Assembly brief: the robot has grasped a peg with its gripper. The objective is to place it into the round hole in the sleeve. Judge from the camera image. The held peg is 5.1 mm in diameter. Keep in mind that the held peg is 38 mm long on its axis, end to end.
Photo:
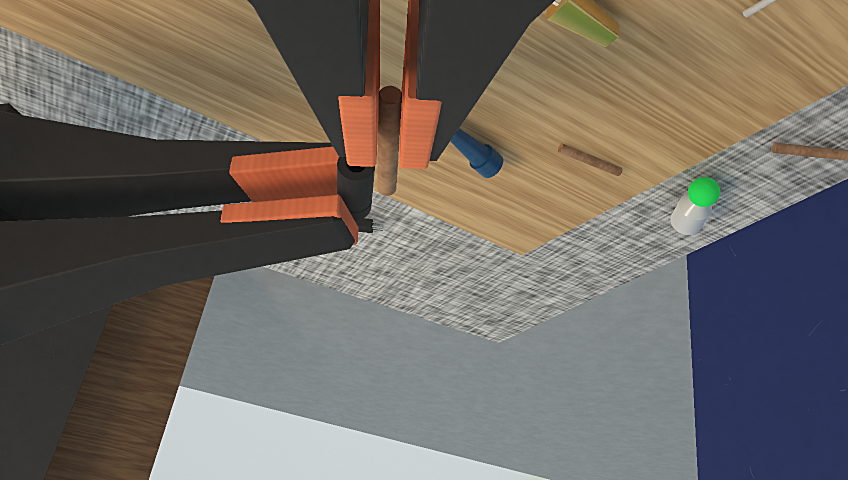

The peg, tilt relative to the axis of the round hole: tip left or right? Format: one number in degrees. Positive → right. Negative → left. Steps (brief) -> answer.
Tip at x=386, y=188
30 mm back along its center line: x=389, y=117
If it were straight, that would be at x=395, y=117
The difference has a component of 6.0 px left
At about 4.48 px/mm, that's 6.0 / 4.48 = 1.3 mm
Its tail end leans asin(1.3 / 30) = 2° that way, so its tip points right
Answer: 2
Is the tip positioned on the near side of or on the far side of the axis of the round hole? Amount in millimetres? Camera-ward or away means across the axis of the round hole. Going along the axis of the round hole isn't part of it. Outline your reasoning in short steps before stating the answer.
Tip at x=386, y=188, round hole at x=356, y=164
Gap along the axis ≈ 9.0 mm
Pushed straight in, it lands at x=384, y=205
Its miss has a component of 38.5 px to the near side
Scale that way ≈ 3.04 px/mm
Offset = 38.5 / 3.04 = 12.7 mm
Answer: near side, 12.7 mm
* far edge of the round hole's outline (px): x=356, y=156
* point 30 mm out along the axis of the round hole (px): x=359, y=95
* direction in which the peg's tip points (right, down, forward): [-0.07, 0.46, 0.88]
